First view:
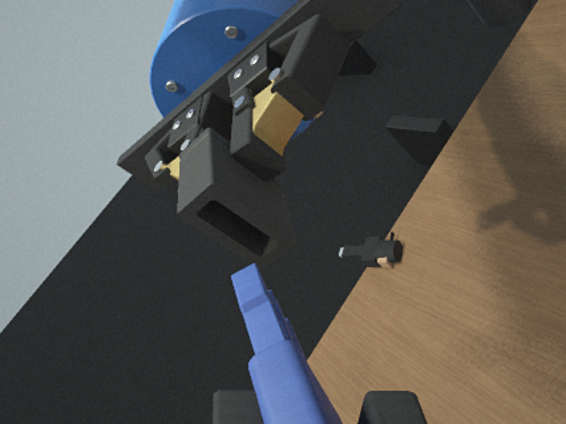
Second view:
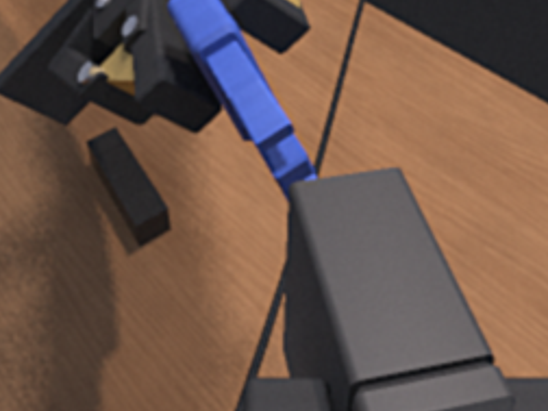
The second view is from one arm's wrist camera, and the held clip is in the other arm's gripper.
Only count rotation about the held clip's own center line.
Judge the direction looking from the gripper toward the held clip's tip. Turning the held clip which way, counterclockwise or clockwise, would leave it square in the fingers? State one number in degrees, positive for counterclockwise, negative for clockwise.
-26
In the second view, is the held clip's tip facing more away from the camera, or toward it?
Toward
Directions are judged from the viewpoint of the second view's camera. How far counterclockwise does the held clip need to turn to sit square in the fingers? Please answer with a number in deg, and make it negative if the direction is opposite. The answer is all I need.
26
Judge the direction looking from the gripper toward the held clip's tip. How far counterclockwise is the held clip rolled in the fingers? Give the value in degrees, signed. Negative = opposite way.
26
